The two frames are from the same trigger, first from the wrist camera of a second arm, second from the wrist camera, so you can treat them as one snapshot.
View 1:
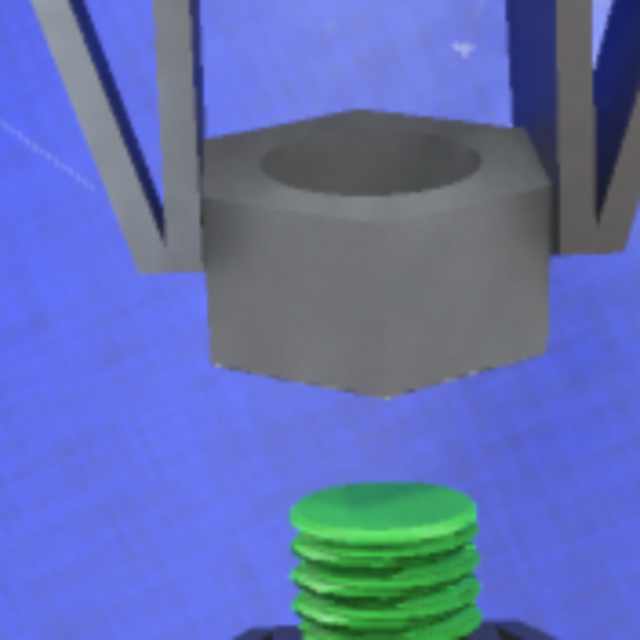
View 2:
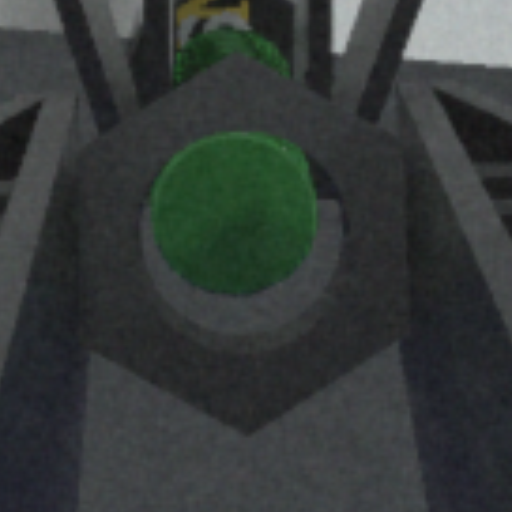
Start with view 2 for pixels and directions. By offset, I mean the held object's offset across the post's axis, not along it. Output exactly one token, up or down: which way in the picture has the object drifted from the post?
up
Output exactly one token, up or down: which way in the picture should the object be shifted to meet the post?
down
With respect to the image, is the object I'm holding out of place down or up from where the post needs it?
up
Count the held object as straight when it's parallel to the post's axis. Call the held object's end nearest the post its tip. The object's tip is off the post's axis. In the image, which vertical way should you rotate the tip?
Up
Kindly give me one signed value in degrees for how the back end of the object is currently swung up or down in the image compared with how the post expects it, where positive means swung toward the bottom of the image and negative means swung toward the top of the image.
-11°
